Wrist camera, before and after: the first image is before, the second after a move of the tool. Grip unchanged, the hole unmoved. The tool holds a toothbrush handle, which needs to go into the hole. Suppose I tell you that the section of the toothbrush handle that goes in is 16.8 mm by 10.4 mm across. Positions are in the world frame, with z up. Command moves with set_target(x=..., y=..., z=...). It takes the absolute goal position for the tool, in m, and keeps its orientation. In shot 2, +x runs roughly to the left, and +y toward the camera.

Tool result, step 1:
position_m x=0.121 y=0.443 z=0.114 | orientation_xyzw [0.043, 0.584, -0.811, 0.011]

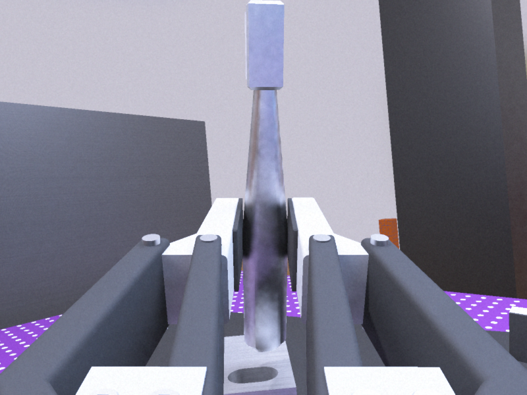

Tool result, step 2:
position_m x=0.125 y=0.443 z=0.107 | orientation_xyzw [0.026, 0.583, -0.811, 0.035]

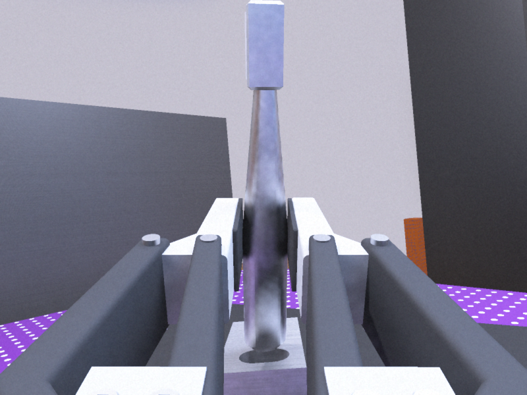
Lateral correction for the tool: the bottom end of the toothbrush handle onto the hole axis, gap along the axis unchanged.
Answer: set_target(x=0.125, y=0.449, z=0.107)

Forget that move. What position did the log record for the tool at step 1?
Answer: x=0.121 y=0.443 z=0.114
